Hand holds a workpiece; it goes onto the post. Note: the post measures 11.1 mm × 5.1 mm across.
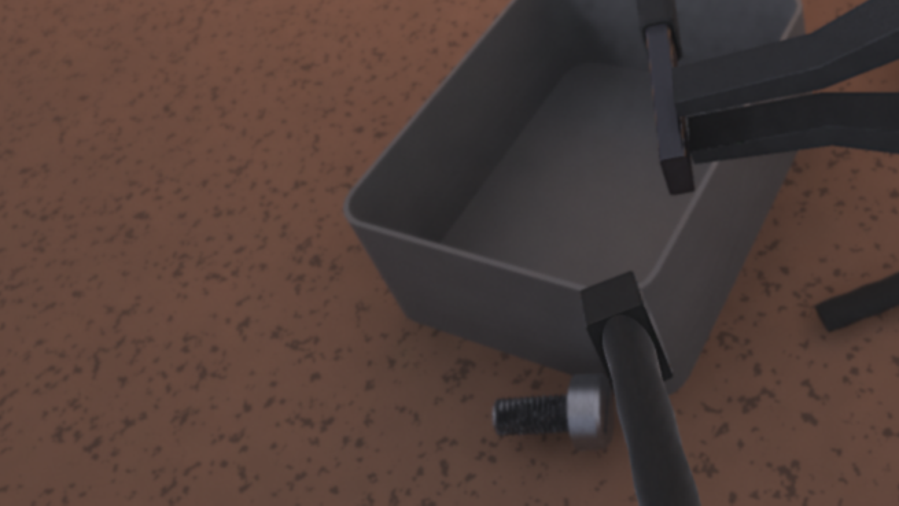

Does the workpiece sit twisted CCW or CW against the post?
It sits twisted 4° CCW.
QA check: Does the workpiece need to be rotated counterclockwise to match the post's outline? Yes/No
No
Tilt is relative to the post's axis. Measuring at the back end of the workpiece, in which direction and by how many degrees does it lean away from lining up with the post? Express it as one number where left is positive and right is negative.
-7°
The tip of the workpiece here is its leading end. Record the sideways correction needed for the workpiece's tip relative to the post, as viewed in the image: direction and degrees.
Right, 7°
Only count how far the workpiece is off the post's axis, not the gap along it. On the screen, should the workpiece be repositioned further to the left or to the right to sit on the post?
It should be repositioned further to the right.
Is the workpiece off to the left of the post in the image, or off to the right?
It's off to the left.
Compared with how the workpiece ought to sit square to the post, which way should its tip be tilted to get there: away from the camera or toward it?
Toward it
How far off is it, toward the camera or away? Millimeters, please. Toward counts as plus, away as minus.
-5 mm
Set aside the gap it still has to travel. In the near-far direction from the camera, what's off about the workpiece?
It's too far from the camera.
